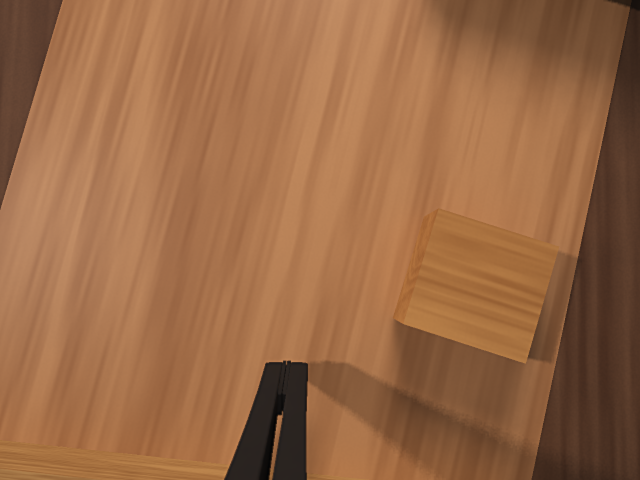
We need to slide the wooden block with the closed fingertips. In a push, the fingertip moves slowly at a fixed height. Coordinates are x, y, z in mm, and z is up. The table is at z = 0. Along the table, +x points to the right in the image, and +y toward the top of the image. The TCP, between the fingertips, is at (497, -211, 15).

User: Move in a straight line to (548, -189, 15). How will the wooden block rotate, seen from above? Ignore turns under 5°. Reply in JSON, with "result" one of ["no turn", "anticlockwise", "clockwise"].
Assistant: {"result": "no turn"}

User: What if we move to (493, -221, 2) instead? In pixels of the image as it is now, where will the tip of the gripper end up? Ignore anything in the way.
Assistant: (276, 392)
